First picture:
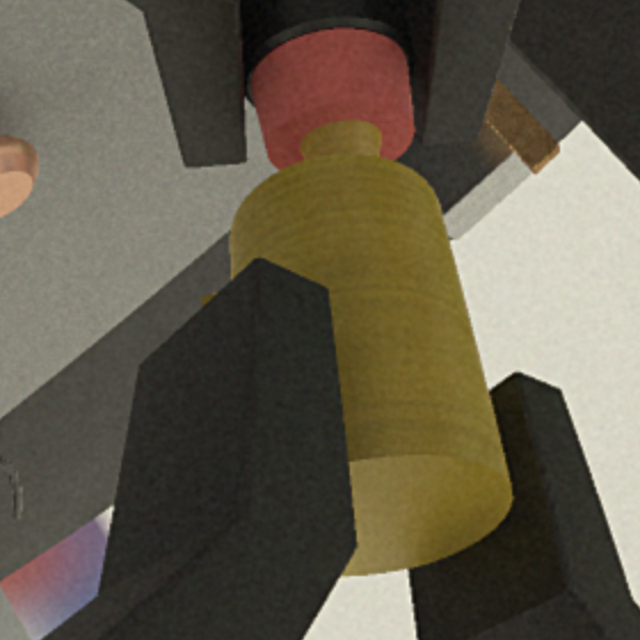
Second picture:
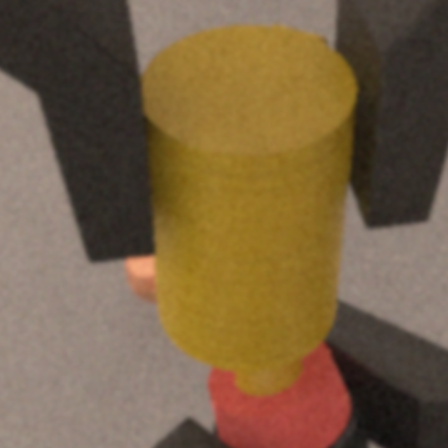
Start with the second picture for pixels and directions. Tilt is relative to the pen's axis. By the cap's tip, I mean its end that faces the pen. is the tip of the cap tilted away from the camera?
yes
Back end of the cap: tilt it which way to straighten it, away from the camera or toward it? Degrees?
Away from the camera, 13°
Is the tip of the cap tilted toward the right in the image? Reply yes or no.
no
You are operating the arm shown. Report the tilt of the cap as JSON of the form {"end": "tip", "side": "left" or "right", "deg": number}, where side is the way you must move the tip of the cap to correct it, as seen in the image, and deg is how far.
{"end": "tip", "side": "right", "deg": 12}
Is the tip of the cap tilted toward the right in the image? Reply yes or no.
no
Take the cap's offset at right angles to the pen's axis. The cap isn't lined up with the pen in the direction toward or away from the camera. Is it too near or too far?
Too far
